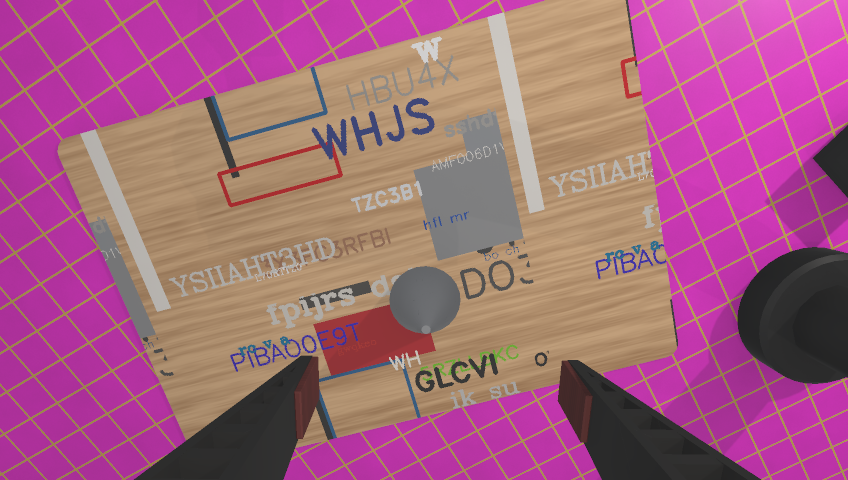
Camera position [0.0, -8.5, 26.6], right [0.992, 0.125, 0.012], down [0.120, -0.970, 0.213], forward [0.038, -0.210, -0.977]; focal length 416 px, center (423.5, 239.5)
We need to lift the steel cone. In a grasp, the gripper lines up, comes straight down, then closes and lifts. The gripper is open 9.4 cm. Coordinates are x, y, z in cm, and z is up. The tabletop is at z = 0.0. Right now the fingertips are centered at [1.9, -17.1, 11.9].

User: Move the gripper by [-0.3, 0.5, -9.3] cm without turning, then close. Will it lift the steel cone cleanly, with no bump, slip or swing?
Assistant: No.

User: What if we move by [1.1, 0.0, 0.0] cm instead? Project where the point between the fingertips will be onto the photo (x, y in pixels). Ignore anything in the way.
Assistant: [466, 381]
